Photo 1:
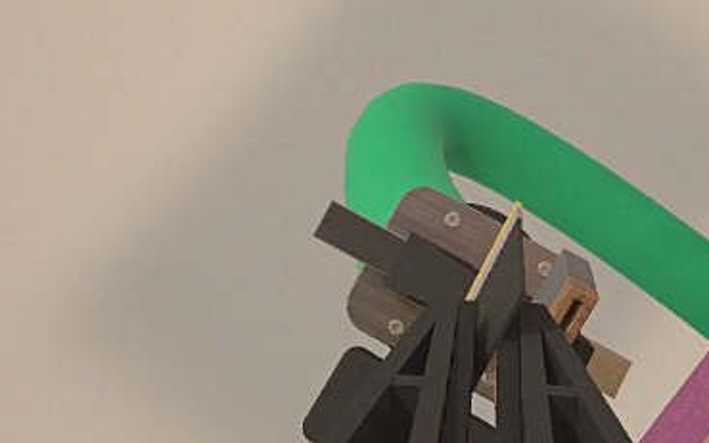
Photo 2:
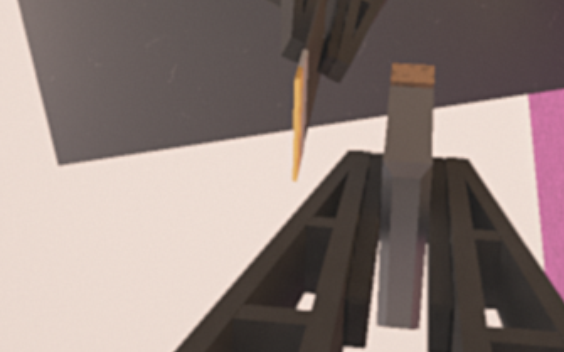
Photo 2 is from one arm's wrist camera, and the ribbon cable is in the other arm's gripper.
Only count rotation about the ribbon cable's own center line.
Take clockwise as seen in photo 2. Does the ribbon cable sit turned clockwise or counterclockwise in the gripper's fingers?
Counterclockwise

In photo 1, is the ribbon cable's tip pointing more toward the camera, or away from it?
Away

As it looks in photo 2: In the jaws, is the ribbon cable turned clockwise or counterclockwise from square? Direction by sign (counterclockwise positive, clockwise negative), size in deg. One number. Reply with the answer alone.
24
